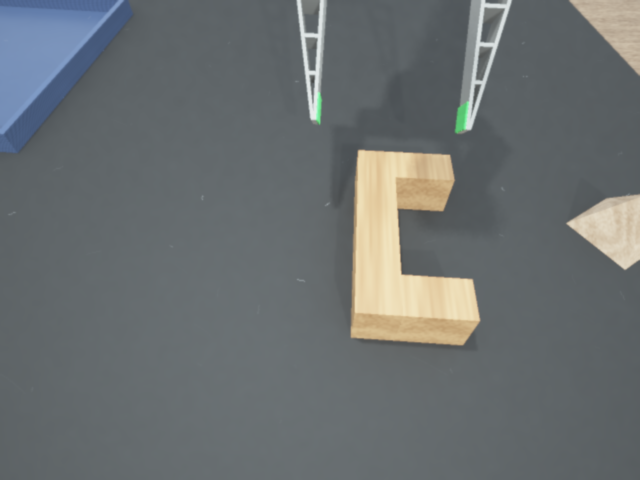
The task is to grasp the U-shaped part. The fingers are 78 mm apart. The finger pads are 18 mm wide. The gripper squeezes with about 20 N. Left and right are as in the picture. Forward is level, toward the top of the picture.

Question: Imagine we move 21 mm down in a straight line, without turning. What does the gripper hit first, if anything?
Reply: Nothing
